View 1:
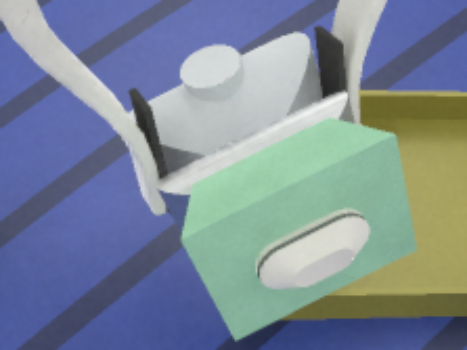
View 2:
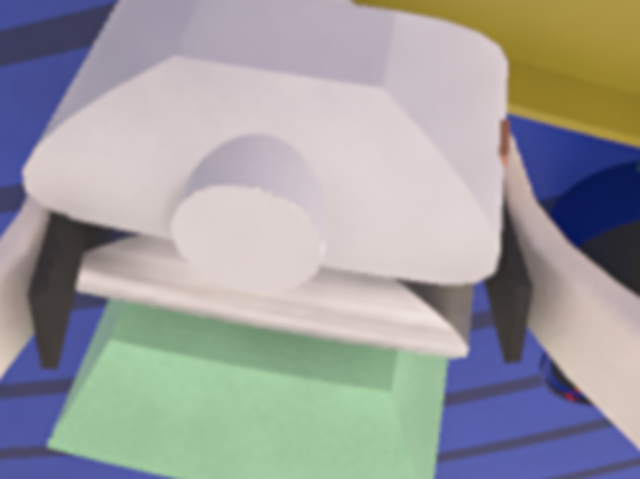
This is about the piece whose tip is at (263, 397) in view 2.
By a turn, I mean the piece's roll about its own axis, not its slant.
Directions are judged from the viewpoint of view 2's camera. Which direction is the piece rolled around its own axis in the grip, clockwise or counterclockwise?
Clockwise
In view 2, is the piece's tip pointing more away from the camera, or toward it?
Away
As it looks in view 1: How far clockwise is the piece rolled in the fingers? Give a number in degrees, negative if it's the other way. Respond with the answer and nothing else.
-12
